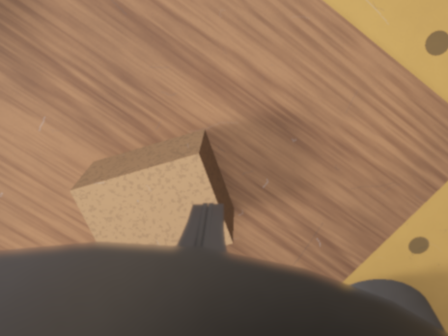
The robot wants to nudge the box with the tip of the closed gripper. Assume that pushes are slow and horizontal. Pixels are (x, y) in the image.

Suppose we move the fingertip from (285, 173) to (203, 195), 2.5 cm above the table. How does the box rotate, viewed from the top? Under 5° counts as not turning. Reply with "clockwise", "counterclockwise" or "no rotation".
no rotation
